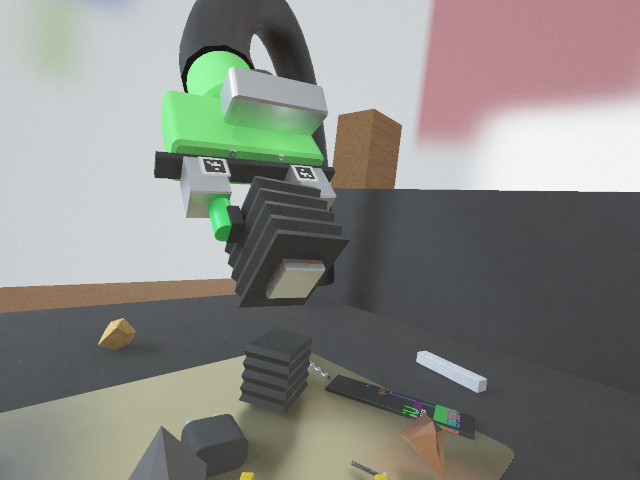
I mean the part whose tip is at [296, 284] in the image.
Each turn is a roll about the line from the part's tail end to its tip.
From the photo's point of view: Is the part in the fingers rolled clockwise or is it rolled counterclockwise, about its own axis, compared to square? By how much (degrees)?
Clockwise, 7°
